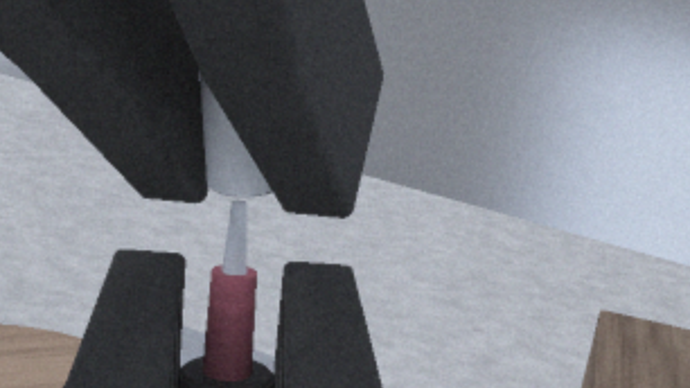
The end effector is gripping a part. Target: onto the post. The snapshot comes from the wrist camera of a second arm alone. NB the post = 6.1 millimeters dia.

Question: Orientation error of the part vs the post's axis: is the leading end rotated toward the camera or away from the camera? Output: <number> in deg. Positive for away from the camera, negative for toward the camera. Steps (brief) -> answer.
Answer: Leading end at (247, 183)
10 mm back along its center line: (243, 101)
If it were straight, that would be at (253, 98)
The difference has a component of 1.9 px toward the camera
At about 1.68 px/mm, that's 1.9 / 1.68 = 1.1 mm
Its back end leans asin(1.1 / 10) = 6° that way, so its leading end points away from the camera
Final answer: 6
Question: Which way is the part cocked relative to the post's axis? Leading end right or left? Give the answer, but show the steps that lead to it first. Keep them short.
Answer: Leading end at (247, 183)
10 mm back along its center line: (243, 101)
If it were straight, that would be at (253, 98)
The difference has a component of 10.5 px left
At about 8.81 px/mm, that's 10.5 / 8.81 = 1.2 mm
Its back end leans asin(1.2 / 10) = 7° that way, so its leading end points right
Final answer: Right
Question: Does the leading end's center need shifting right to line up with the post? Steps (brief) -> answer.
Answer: Leading end at (247, 183), post at (239, 202)
Gap along the axis ≈ 2.6 mm
Pushed straight on, it lands at (246, 204)
Its miss has a component of 6.8 px right
Scale that way ≈ 8.54 px/mm
Offset = 6.8 / 8.54 = 0.8 mm
Final answer: No
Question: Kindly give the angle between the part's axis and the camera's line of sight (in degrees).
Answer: 69
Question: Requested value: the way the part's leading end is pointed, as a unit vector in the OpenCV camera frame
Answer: [0.02, 0.90, 0.43]
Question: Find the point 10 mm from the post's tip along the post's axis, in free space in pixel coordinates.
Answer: (245, 118)
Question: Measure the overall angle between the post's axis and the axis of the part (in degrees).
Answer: 9
